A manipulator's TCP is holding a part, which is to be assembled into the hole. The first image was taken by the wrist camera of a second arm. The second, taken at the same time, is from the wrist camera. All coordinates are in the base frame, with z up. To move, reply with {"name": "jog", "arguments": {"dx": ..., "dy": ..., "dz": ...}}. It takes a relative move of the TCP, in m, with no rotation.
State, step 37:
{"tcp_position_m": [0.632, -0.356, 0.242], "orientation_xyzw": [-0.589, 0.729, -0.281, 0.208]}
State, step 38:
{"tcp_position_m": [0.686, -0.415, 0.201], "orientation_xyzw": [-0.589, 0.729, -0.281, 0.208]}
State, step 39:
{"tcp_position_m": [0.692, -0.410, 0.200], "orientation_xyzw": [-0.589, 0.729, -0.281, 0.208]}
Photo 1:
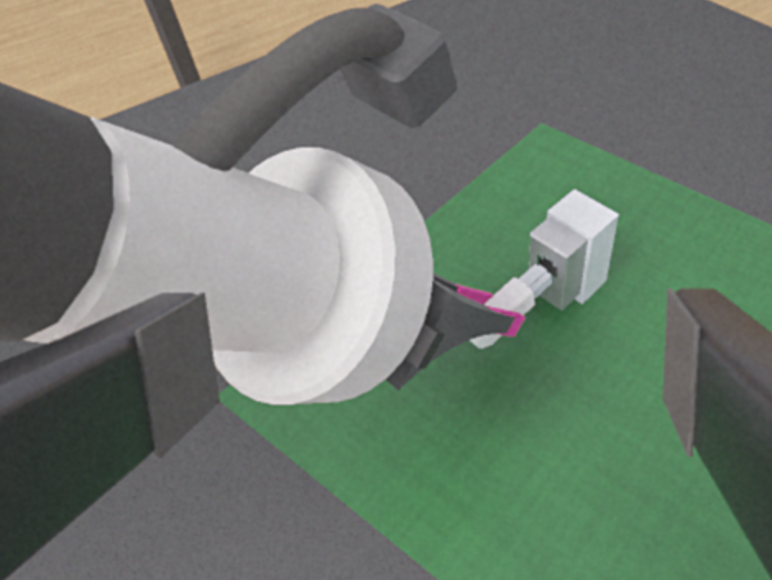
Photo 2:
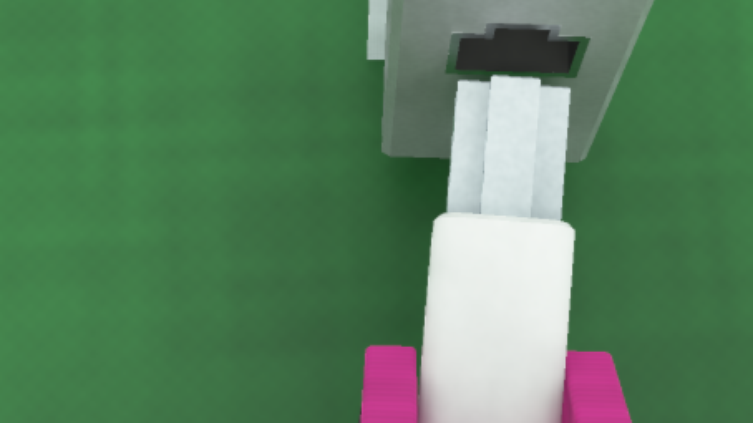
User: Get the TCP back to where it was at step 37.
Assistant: {"name": "jog", "arguments": {"dx": -0.060, "dy": 0.054, "dz": 0.042}}
